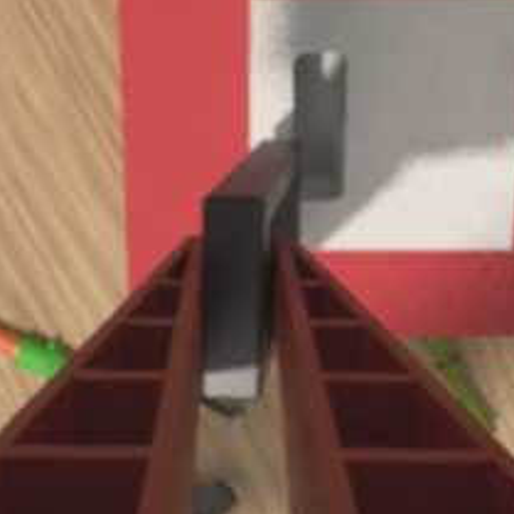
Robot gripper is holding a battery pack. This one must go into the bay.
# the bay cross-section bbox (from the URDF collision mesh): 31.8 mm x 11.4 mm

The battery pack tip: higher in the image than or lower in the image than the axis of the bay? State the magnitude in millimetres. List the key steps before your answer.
Leading end at (278, 209), bay at (318, 128)
Gap along the axis ≈ 10.4 mm
Pushed straight in, it lands at (277, 197)
Its miss has a component of 69.0 px down in the image
Scale that way ≈ 4.59 px/mm
Offset = 69.0 / 4.59 = 15.0 mm
=> lower, 15.0 mm

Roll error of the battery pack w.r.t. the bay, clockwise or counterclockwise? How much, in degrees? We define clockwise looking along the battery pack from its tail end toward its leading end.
clockwise, 1°

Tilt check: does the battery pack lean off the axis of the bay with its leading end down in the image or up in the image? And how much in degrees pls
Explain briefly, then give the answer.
Leading end at (278, 209)
50 mm back along its center line: (252, 260)
If it were straight, that would be at (290, 290)
The difference has a component of 28.7 px up in the image
At about 5.84 px/mm, that's 28.7 / 5.84 = 4.9 mm
Its tail end leans asin(4.9 / 50) = 6° that way, so its leading end points down in the image
=> down, 6°
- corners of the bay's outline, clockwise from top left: (293, 52), (348, 52), (343, 201), (291, 201)
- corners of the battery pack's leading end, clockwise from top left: (262, 142), (298, 143), (294, 275), (260, 274)
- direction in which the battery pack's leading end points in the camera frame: [0.14, -0.20, 0.97]
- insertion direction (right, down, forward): [0.02, -0.29, 0.96]
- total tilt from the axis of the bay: 9°
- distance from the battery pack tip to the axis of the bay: 17.3 mm
